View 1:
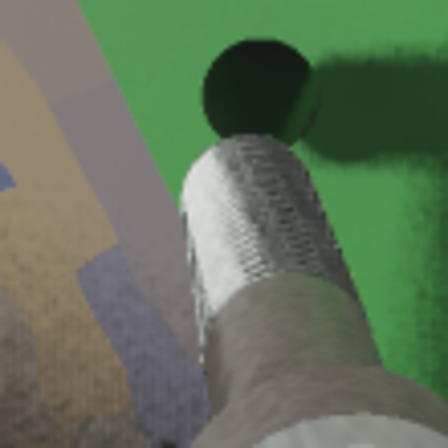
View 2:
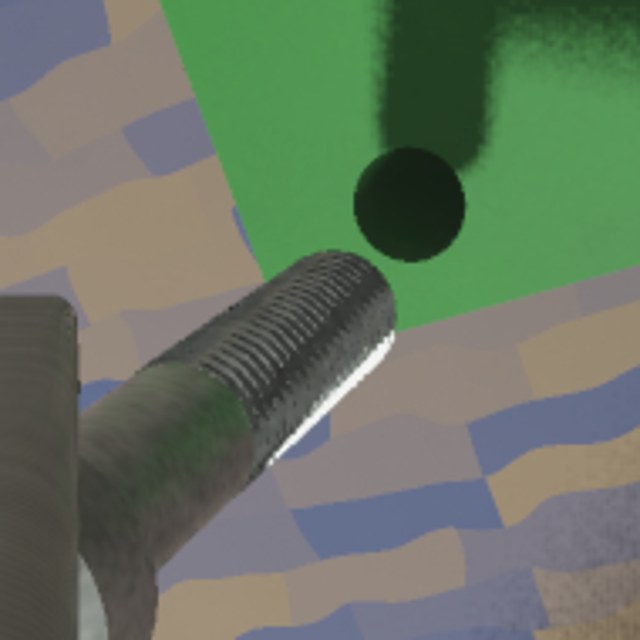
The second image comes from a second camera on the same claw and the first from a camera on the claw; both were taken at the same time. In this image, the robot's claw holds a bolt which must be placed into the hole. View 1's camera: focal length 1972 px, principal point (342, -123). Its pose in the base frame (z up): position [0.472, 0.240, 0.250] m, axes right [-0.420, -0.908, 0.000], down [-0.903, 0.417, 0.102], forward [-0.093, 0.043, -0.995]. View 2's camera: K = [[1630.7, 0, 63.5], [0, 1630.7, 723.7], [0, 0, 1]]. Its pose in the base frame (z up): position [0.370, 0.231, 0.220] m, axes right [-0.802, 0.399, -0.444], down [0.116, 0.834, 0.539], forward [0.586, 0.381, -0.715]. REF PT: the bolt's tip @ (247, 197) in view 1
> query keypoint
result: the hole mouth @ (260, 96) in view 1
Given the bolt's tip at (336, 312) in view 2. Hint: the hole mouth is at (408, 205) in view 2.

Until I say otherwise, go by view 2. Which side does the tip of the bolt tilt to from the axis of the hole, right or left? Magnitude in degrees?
1° left

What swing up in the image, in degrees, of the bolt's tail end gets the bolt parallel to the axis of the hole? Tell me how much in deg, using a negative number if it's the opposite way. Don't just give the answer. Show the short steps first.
Tip at (336, 312)
50 mm back along its center line: (117, 491)
If it were straight, that would be at (104, 568)
The difference has a component of 76.0 px up in the image
At about 12.6 px/mm, that's 76.0 / 12.6 = 6.0 mm
Its tail end leans asin(6.0 / 50) = 7° that way, so its tip points down in the image
Answer: -7

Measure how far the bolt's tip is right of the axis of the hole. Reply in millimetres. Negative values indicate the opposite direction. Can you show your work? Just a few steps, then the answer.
Tip at (336, 312), hole at (408, 205)
Gap along the axis ≈ 30.8 mm
Pushed straight in, it lands at (430, 208)
Its miss has a component of 22.1 px right
Scale that way ≈ 9.31 px/mm
Offset = 22.1 / 9.31 = 2.4 mm
Answer: 2.4
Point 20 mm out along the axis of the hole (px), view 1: (252, 141)
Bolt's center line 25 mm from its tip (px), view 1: (271, 290)
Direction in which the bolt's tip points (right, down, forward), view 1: [-0.12, -0.12, 0.99]
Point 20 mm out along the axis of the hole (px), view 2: (348, 269)
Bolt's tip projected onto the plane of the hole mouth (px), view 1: (261, 118)
